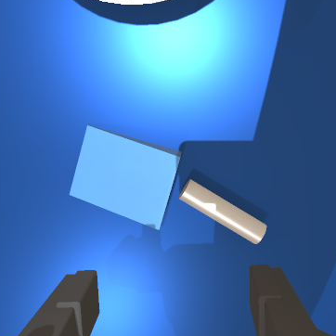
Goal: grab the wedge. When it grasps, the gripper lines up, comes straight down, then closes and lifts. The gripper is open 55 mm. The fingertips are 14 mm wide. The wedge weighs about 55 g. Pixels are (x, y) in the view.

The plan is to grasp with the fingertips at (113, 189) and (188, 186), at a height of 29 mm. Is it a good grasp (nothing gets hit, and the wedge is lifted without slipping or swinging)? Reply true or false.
false
